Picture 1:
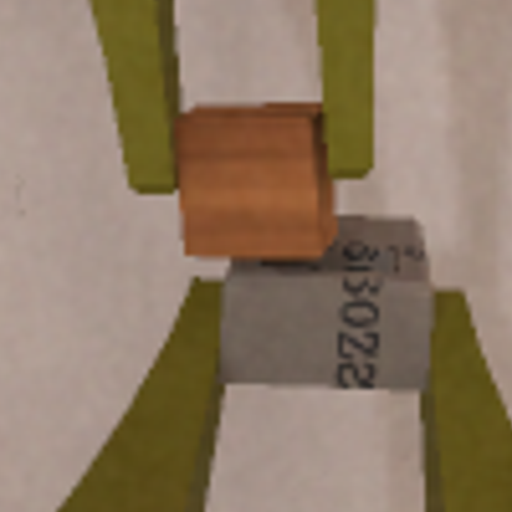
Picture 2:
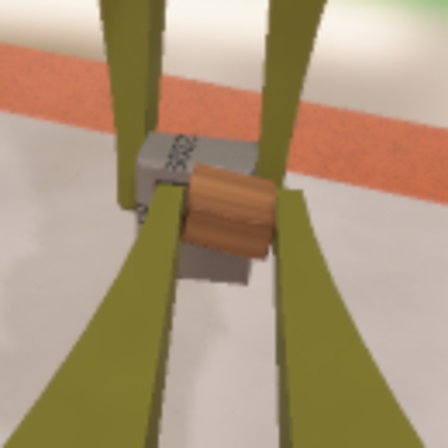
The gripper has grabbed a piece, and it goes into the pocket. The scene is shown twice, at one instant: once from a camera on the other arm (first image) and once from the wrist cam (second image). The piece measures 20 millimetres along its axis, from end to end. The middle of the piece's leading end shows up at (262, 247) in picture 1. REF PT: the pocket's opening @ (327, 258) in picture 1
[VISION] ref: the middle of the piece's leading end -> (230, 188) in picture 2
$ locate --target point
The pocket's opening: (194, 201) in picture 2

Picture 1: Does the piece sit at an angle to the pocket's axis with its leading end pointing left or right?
Right
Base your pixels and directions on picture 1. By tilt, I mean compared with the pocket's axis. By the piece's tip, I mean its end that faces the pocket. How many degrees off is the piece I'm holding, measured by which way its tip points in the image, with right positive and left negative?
8°
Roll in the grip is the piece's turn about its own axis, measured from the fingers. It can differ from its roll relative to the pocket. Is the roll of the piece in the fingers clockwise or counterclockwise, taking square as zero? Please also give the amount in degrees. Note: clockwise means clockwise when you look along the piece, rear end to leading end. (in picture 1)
Clockwise, 14 degrees
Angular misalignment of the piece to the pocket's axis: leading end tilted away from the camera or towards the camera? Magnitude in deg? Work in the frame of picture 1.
0 degrees
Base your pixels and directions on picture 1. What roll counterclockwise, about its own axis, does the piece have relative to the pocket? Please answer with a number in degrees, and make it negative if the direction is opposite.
-14
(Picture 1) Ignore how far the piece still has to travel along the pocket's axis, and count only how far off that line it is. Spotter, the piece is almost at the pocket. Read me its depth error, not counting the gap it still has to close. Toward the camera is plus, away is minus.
+6.9 mm
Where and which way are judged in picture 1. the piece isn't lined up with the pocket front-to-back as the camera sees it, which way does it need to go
back, away from the camera
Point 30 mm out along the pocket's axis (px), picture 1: (338, 63)
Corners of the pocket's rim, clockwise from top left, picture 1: (259, 244), (396, 251), (398, 273), (254, 266)
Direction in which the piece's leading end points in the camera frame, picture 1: [0.07, 0.99, 0.14]
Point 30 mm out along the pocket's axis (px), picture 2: (168, 273)
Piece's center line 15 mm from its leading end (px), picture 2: (228, 221)
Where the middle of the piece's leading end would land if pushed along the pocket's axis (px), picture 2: (232, 180)
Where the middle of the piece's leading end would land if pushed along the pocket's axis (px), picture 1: (261, 271)
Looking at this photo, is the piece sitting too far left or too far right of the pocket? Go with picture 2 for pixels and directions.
It's sitting too far right.
